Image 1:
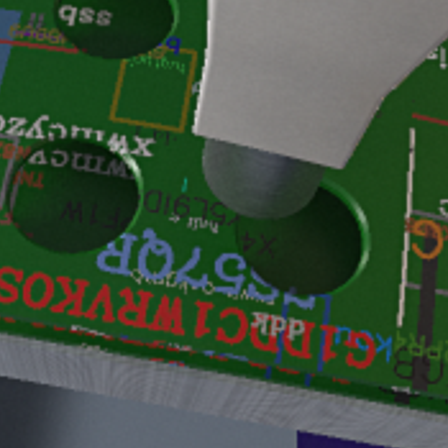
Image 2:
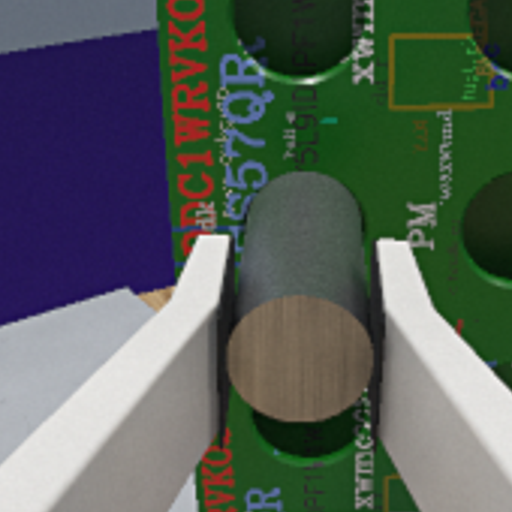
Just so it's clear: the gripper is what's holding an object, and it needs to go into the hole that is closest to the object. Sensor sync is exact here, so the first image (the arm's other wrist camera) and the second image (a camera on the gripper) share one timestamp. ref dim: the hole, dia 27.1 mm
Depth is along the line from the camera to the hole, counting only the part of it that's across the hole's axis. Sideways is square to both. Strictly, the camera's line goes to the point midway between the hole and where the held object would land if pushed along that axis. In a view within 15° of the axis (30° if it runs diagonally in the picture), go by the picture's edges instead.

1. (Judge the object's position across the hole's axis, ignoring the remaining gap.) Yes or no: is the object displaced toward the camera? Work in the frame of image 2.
Yes

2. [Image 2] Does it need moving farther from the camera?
Yes.
